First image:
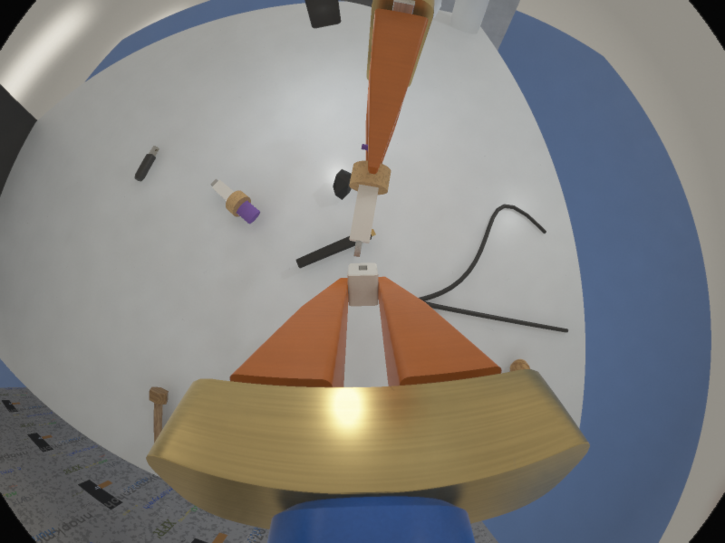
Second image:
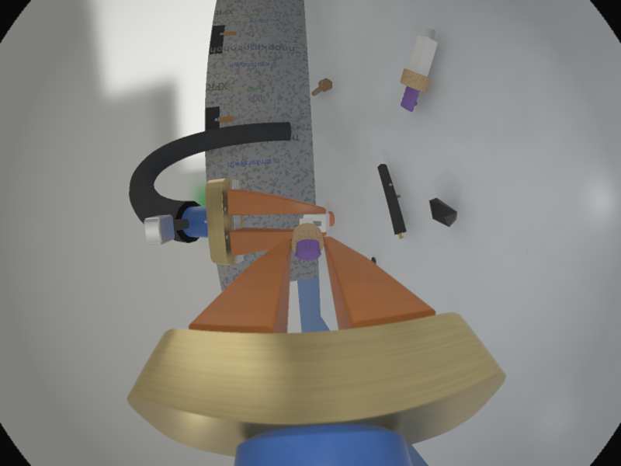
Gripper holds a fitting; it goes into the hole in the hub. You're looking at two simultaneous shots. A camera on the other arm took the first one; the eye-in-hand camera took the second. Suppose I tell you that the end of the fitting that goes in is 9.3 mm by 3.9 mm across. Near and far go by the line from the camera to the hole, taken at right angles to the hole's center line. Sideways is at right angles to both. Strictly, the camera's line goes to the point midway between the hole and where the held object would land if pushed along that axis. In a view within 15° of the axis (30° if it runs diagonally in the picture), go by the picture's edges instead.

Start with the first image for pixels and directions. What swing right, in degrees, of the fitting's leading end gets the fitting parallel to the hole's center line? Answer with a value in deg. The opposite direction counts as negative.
+11.5

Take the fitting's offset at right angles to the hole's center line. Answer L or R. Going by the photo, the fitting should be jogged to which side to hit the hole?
R

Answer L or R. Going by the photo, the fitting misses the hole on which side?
L

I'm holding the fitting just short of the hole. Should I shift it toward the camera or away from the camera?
I should shift it away from the camera.

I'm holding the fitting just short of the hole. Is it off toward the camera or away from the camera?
It's off toward the camera.

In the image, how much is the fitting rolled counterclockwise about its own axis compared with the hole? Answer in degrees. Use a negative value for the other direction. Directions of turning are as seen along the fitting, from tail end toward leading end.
0.0

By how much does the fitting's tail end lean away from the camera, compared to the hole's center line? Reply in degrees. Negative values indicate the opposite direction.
+17.0
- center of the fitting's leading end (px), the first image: x=356, y=256
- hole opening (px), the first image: x=362, y=267
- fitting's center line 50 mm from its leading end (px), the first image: x=370, y=177
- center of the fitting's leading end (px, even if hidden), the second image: x=306, y=221
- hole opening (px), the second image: x=316, y=223
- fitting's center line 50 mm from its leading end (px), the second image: x=307, y=240
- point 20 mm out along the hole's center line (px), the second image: x=310, y=226
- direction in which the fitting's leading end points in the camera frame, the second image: [-0.03, -0.35, 0.94]
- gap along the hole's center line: 9.3 mm
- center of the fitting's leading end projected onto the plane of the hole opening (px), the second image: x=308, y=220
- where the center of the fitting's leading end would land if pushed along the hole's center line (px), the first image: x=357, y=271

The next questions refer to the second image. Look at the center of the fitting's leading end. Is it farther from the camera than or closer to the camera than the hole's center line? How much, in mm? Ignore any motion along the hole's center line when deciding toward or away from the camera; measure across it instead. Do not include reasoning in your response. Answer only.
farther, 5.5 mm

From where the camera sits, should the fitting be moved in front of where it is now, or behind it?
in front
